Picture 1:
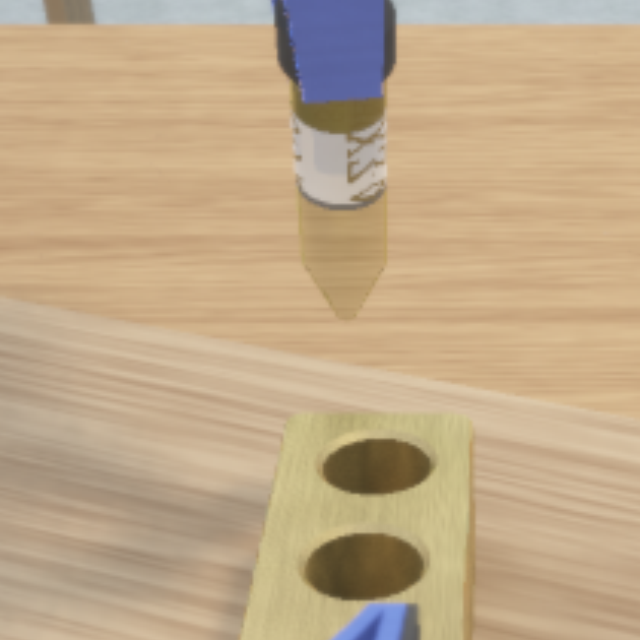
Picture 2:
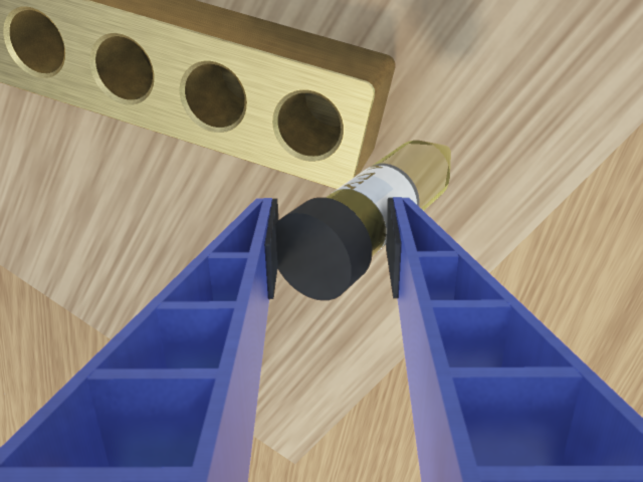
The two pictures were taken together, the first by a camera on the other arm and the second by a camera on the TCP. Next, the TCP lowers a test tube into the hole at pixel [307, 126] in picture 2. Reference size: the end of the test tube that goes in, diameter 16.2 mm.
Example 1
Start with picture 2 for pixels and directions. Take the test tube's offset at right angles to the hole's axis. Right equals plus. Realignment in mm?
-41 mm

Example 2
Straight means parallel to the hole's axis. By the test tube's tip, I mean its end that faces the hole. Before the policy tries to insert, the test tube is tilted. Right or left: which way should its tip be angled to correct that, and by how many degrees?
Left, 17 degrees

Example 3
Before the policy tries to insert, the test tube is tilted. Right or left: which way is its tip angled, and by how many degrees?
Right, 17 degrees

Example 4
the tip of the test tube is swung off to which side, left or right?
right
